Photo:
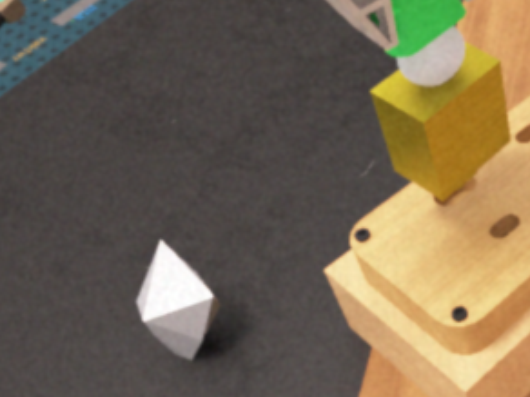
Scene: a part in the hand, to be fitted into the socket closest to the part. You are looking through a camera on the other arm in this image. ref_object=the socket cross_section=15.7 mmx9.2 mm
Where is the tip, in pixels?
(458, 175)
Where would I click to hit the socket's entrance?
(455, 189)
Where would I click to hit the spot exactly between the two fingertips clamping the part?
(416, 10)
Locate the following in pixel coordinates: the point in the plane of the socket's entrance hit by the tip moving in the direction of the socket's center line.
(463, 202)
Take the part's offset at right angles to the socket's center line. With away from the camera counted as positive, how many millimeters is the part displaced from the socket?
-6.2 mm
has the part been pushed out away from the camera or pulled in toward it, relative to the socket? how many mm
pulled in toward the camera, 6.2 mm
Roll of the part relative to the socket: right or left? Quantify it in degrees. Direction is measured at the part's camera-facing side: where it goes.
Right, 4°
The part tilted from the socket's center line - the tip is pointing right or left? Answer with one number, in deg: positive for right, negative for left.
0
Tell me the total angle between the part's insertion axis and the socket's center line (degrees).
1°
